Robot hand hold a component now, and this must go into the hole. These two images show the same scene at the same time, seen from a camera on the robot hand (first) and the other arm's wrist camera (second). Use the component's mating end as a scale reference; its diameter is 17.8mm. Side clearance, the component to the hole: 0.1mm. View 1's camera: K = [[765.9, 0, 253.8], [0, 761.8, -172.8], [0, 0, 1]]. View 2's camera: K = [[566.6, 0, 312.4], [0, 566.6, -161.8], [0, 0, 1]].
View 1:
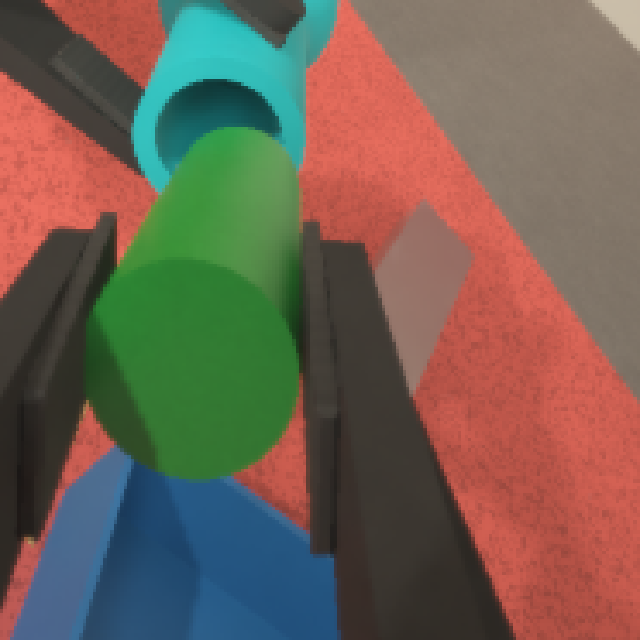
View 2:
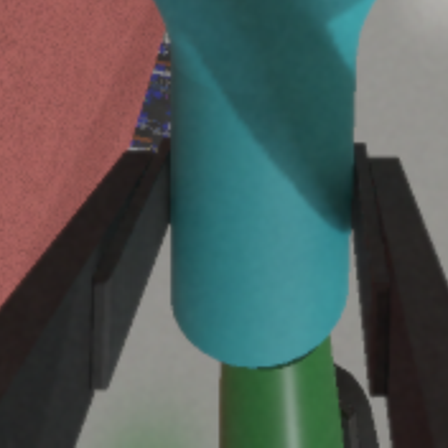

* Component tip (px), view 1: (238, 187)
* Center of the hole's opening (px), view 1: (218, 138)
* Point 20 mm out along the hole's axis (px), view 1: (198, 234)
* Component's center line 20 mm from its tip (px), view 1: (212, 281)
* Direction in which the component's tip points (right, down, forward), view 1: [0.11, 0.00, 0.99]
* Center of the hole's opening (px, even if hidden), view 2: (260, 276)
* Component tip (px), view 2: (274, 320)
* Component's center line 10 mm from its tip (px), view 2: (278, 390)
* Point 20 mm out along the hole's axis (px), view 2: (258, 406)
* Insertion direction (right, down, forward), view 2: [0.03, -0.99, -0.10]
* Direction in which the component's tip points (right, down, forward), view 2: [-0.06, -1.00, 0.02]
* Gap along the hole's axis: 0.0100 m
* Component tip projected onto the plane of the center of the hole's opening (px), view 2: (275, 257)
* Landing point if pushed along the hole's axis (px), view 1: (245, 144)

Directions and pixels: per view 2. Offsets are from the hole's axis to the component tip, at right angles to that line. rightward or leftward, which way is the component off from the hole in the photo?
rightward

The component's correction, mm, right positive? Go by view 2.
-2.1 mm

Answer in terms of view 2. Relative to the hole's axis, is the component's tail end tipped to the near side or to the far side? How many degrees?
Near side, 7°

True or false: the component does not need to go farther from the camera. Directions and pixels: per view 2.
True

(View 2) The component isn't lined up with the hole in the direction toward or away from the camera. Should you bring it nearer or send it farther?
Nearer

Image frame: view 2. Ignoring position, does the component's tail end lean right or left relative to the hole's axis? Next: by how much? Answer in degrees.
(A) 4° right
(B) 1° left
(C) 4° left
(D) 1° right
A

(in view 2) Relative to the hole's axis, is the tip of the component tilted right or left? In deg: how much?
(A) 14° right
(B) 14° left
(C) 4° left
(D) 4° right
C
